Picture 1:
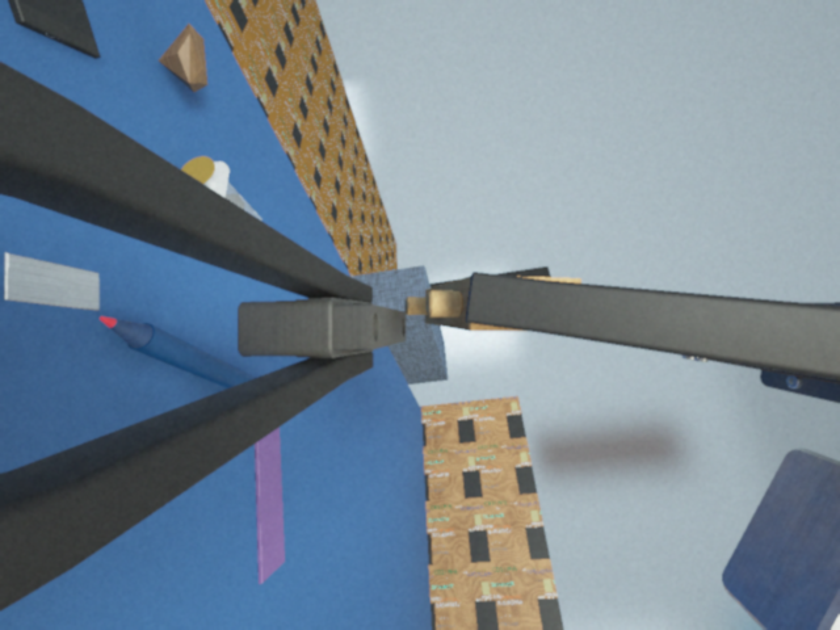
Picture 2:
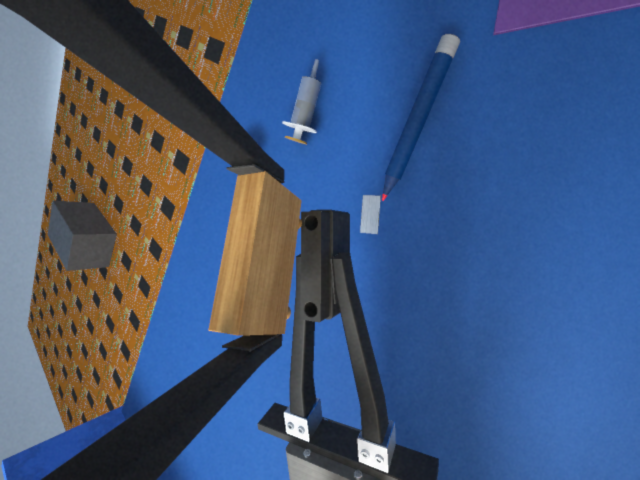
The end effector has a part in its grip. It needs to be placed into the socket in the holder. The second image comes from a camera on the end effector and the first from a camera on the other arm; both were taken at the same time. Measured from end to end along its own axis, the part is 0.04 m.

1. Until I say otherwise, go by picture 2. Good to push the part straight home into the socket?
Not yet. Tilt the part's tail end 16.2° toward the bottom of the picture and 5.2° to the far side, pivoting on its leading end. Roll it 2.3° clockwise, as seen from its tail end. Shift the part 1.9 mm toward the bottom of the picture and 6.7 mm to the near side. Then slide it straight in.
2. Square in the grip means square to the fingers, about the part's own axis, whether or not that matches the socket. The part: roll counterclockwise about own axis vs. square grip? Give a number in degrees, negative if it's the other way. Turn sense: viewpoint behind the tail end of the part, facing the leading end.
-0.2
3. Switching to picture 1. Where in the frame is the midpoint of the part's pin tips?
[414, 304]
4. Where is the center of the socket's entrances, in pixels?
[392, 326]
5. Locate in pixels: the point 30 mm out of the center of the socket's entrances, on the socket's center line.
[485, 325]
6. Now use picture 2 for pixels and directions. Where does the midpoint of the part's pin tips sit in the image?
[291, 266]
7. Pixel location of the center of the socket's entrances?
[310, 266]
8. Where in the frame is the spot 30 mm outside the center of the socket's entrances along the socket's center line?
[275, 274]
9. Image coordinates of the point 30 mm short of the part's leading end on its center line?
[253, 253]
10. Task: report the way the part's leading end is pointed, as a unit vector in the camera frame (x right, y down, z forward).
[0.42, 0.26, 0.87]
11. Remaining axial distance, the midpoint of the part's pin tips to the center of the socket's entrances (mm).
7.4 mm
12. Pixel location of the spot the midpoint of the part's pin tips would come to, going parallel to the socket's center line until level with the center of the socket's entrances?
[298, 265]
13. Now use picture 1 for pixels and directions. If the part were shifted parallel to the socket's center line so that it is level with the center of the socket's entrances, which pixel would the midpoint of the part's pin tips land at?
[392, 305]
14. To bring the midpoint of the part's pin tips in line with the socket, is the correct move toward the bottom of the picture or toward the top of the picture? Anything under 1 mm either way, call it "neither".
Down
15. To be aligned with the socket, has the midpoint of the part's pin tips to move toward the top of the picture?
No
